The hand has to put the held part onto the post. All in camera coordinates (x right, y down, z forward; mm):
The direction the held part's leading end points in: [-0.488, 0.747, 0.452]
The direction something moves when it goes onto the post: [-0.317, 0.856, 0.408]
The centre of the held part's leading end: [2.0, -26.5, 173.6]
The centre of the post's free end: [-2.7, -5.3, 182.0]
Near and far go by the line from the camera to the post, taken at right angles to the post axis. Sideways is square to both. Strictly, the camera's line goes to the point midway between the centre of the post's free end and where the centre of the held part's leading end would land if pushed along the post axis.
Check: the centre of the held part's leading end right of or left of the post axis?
Left

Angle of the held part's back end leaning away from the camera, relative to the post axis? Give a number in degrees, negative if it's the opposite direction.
-4

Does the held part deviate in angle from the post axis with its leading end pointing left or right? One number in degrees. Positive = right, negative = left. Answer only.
-11

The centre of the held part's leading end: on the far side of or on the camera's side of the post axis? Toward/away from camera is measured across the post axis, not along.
Far side
